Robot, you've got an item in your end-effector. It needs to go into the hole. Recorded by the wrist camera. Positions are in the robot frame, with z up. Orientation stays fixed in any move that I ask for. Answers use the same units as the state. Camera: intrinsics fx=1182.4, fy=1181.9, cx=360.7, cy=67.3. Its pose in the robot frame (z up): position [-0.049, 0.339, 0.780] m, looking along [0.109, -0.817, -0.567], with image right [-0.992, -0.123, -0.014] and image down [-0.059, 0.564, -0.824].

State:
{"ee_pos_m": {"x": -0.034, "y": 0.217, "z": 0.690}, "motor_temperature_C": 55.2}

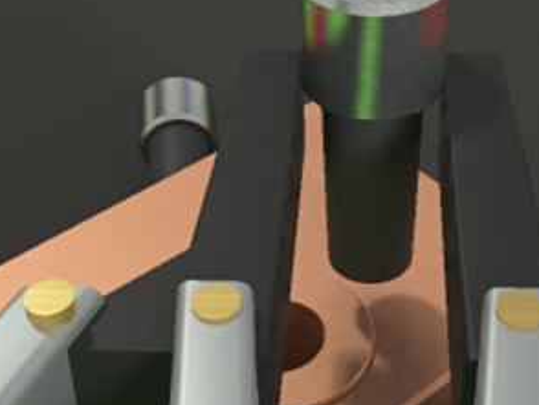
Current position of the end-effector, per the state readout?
{"x": -0.034, "y": 0.217, "z": 0.690}
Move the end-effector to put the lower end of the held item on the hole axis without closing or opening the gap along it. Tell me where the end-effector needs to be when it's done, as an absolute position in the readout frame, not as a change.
{"x": -0.022, "y": 0.226, "z": 0.690}
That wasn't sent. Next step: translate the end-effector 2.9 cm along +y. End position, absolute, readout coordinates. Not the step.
{"x": -0.034, "y": 0.246, "z": 0.690}
